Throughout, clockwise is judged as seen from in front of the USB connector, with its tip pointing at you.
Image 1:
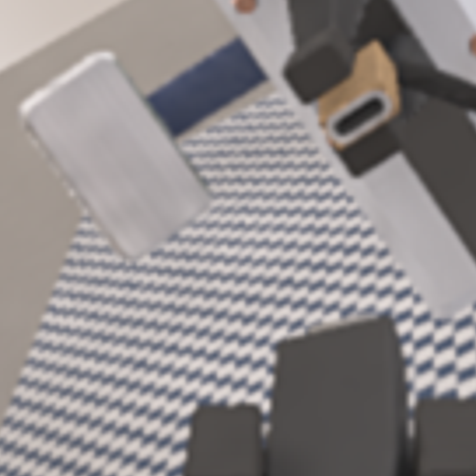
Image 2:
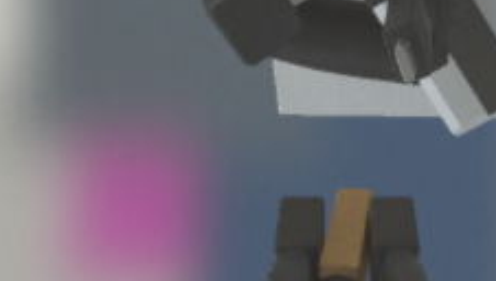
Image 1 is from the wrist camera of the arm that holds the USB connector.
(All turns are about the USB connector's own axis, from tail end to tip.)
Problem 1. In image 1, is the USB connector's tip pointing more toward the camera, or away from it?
Away
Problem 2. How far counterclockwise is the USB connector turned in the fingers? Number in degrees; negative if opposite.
-13
